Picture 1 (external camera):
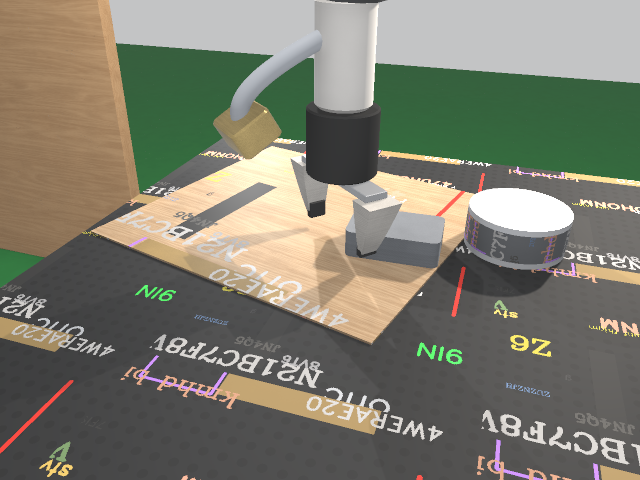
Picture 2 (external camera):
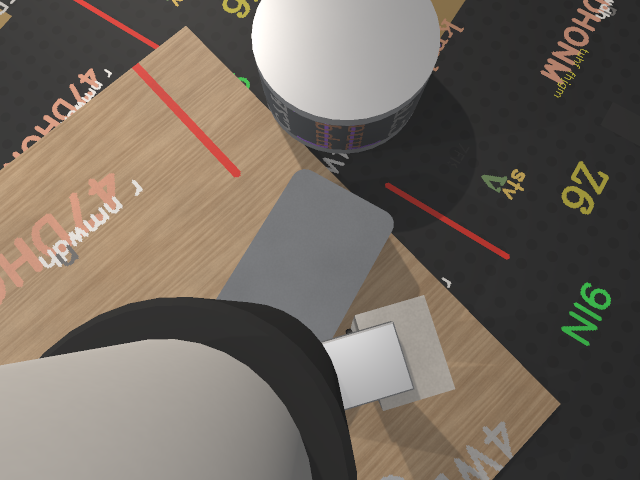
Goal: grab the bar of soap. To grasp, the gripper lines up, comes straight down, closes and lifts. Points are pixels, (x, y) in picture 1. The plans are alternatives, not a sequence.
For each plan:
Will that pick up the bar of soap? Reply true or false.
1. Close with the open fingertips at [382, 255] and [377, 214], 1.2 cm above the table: true
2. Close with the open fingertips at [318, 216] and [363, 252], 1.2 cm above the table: false
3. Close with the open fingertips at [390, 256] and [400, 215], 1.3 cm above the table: true
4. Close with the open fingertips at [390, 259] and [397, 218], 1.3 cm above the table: true
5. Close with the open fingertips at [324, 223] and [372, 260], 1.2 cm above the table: false
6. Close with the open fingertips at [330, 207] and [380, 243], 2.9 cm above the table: false
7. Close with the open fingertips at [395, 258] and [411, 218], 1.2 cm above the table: true
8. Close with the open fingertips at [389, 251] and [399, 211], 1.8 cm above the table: true
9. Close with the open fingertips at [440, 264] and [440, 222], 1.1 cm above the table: true
